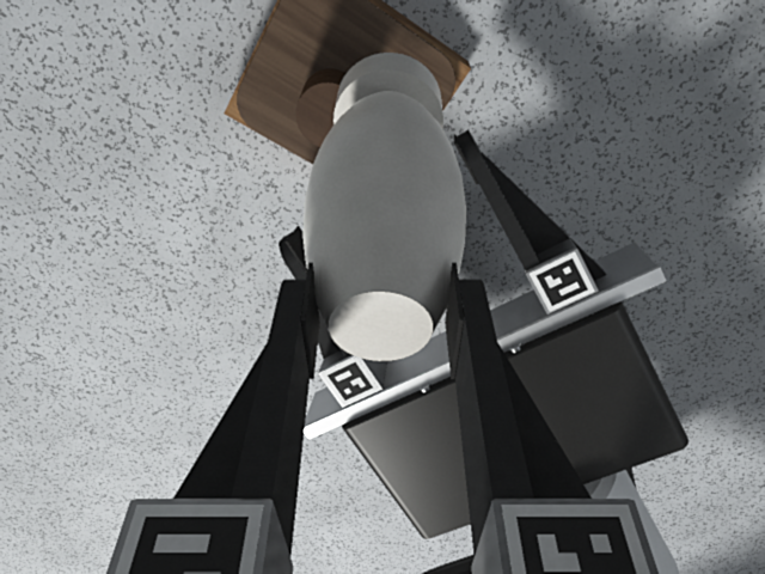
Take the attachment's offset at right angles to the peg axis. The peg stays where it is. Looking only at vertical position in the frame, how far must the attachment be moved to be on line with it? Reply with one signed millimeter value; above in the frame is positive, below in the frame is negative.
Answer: -4.2 mm
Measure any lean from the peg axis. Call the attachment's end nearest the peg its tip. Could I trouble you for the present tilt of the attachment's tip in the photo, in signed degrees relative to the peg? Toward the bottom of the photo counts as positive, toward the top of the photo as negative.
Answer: -13°
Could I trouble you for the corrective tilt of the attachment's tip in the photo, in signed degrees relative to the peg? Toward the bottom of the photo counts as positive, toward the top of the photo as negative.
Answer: +13°
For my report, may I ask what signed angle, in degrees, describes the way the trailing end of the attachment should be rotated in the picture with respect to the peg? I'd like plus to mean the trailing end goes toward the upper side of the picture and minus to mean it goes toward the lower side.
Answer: +13°
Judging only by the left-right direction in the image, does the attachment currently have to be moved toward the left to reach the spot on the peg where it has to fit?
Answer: Yes
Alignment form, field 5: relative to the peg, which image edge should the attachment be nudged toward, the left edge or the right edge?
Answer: Left edge
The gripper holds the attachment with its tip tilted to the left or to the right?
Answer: The tip is tilted to the right.
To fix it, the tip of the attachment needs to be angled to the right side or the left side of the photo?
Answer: It needs to be angled to the left side.
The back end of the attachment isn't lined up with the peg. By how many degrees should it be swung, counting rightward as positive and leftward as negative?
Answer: +4°
